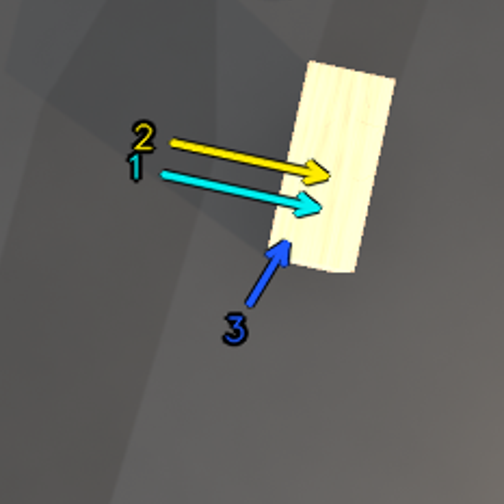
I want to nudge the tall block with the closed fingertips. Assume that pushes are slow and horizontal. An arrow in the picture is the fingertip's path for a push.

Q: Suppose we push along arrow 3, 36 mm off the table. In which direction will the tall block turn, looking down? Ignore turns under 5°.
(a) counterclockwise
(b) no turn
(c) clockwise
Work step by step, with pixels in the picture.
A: The push goes from (249, 303) to (285, 244).
In the picture, it goes mostly up.
The center of mass is at (323, 178). Projected to the push's height, it's at (320, 183).
The push's line passes through the center of mass.
Pushing up, through the center of mass, slides it with almost no turn.
Answer: b
